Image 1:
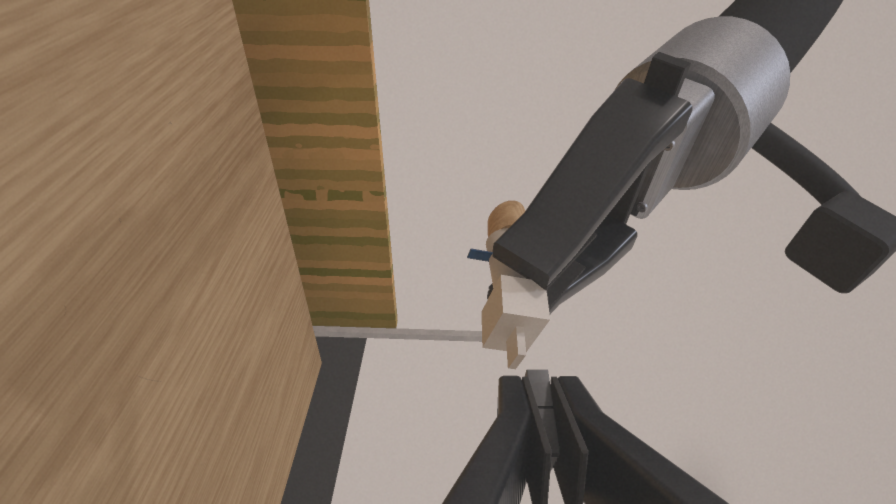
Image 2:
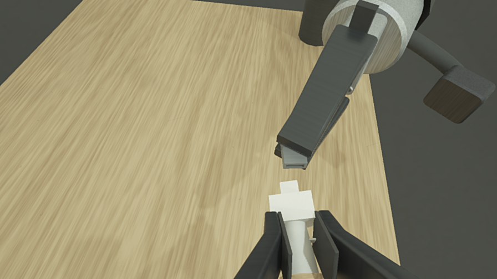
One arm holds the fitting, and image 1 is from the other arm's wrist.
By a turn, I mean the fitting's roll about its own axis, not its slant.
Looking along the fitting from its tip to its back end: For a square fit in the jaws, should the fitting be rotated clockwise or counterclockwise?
Counterclockwise

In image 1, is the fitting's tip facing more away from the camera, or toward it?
Toward

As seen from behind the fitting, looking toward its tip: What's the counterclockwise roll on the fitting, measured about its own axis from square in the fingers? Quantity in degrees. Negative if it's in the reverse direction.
+13

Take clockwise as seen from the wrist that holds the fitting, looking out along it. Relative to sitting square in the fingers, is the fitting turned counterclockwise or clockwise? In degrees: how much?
Counterclockwise, 13 deg

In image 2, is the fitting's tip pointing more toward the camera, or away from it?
Away
